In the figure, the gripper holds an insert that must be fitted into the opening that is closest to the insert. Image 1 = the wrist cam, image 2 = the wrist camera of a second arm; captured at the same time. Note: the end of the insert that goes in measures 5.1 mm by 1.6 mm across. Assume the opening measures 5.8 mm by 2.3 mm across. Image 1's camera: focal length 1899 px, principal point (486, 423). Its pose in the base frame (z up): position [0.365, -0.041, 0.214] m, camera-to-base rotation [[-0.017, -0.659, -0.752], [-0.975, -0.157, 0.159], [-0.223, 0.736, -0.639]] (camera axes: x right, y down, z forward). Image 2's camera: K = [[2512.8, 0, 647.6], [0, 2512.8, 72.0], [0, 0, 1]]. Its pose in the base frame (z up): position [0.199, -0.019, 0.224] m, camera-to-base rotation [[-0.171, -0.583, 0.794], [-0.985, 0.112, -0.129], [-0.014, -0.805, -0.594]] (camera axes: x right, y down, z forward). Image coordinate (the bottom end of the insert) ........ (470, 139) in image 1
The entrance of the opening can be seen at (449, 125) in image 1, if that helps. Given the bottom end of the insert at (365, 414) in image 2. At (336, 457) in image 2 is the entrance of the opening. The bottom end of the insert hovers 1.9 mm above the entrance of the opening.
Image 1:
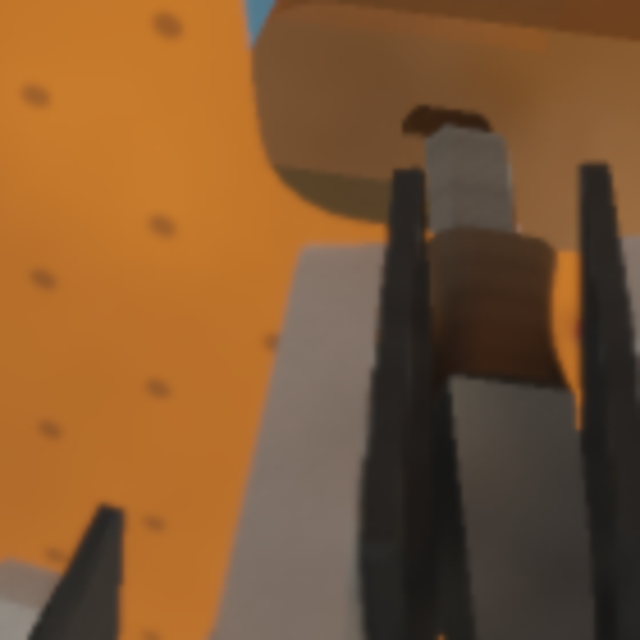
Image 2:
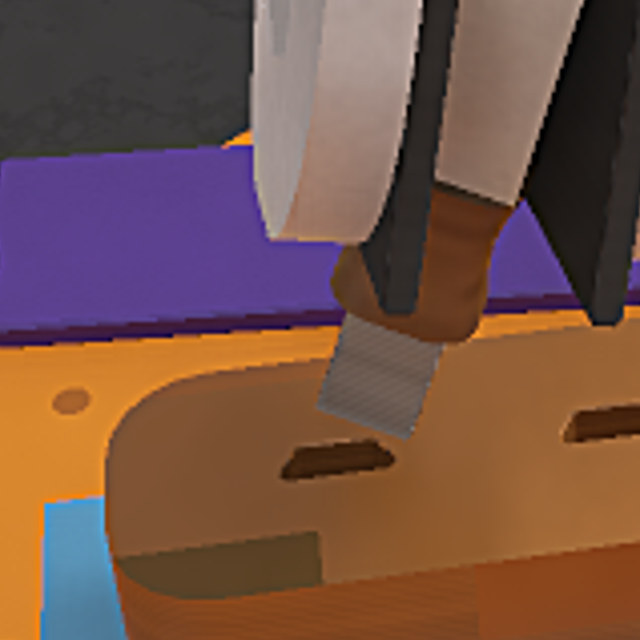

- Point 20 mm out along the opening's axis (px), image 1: (357, 374)
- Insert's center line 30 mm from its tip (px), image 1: (515, 598)
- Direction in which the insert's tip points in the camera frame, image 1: [-0.08, -0.82, 0.57]
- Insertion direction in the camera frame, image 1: [0.22, -0.74, 0.64]
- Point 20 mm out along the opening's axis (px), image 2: (299, 153)
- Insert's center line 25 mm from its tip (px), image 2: (490, 56)
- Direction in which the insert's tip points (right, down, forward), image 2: [-0.29, 0.73, 0.61]
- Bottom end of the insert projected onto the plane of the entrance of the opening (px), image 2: (368, 441)
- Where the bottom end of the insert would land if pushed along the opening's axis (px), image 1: (478, 118)
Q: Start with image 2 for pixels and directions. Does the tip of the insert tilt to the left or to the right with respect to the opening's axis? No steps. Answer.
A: Left
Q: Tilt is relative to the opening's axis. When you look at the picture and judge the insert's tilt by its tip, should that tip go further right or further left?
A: The tip should go further right.
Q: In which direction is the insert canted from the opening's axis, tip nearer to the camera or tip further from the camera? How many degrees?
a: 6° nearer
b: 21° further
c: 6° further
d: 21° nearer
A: c
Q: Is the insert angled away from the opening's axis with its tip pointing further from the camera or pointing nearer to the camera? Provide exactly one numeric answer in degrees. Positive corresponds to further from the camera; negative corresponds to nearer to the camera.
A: 6
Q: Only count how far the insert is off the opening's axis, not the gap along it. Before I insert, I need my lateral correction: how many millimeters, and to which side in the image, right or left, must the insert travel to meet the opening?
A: 2 mm, left
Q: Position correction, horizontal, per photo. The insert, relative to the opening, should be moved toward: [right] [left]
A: Left
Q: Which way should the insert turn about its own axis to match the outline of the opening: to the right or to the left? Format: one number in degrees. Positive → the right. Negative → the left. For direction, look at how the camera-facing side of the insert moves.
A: 20
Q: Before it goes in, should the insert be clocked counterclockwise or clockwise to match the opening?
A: counterclockwise
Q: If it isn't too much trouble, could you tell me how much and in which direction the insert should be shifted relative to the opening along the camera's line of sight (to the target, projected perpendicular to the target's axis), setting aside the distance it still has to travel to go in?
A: 1 mm toward the camera
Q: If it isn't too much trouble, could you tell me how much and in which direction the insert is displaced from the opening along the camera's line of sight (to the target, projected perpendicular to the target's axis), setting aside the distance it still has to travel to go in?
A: 1 mm away from the camera
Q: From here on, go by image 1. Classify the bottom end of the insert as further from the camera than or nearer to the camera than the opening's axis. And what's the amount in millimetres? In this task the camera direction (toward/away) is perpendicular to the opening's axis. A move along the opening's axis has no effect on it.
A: Nearer, 1 mm
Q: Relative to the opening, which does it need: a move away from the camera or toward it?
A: away
